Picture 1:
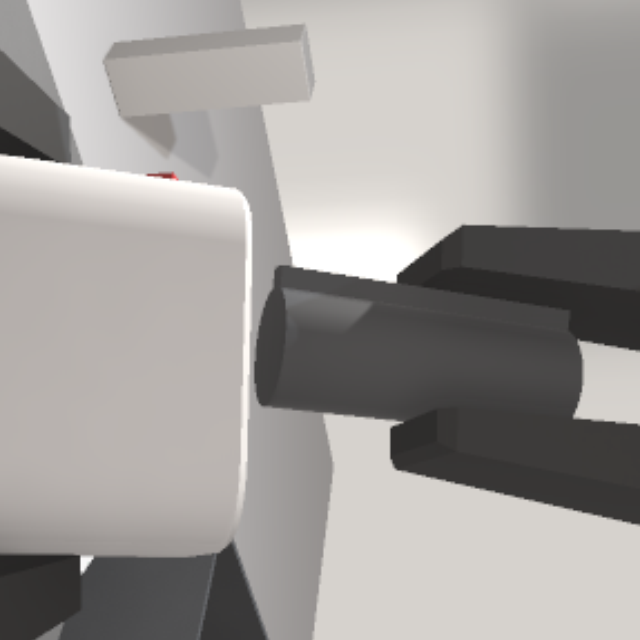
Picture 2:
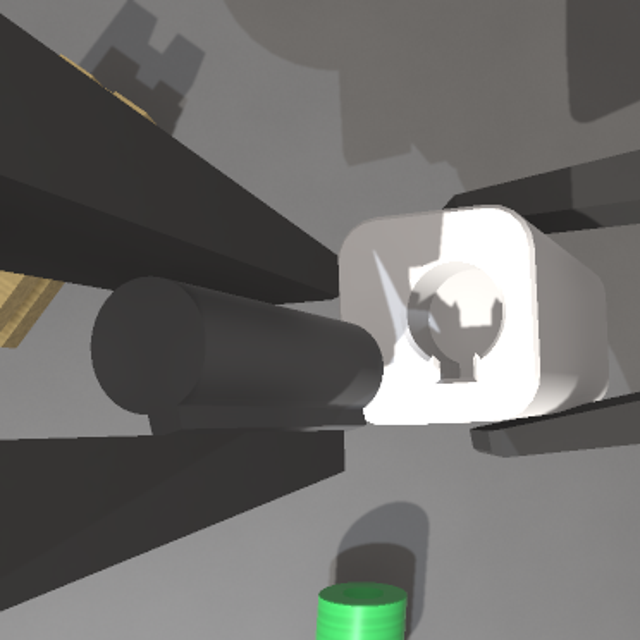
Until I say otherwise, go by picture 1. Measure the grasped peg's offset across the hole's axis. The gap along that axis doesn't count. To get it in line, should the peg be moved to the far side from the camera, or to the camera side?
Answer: To the camera side, 12 mm.
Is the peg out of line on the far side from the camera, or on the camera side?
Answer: On the far side from the camera, 12 mm.
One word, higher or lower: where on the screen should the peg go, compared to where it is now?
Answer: lower
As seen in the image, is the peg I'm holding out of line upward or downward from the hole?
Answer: upward
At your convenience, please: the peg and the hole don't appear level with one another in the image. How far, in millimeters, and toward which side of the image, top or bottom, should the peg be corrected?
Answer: Toward the bottom, 4 mm
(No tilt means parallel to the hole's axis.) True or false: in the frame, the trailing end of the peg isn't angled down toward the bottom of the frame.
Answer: False
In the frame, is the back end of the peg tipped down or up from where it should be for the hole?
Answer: down
